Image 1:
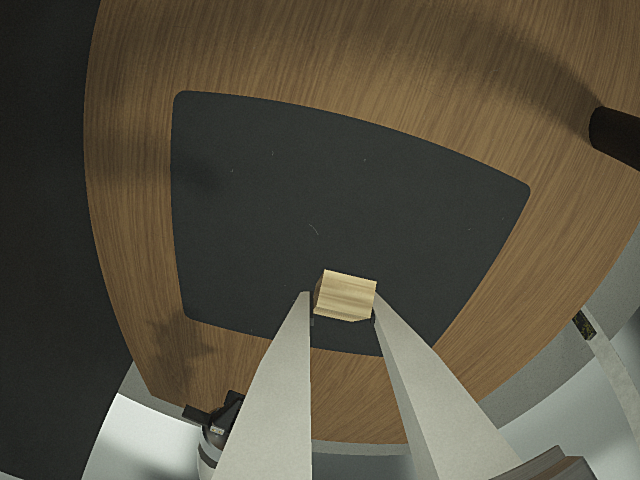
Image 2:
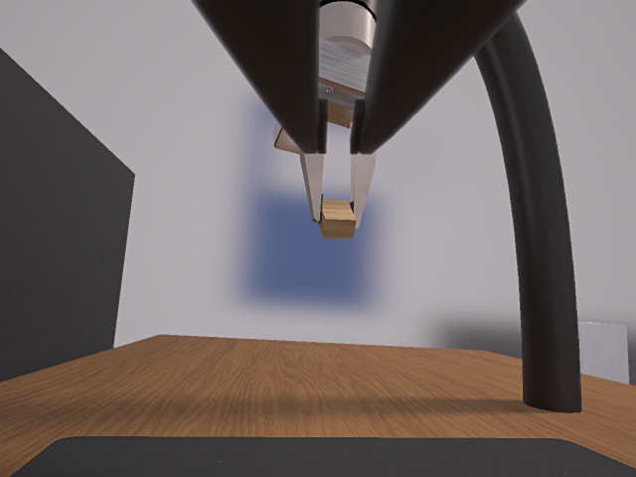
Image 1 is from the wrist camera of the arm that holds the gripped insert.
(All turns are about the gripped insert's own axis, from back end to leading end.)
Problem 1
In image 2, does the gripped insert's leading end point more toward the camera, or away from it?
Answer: Toward
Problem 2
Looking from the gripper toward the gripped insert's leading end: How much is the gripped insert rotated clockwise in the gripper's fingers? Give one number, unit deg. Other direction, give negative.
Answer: 13
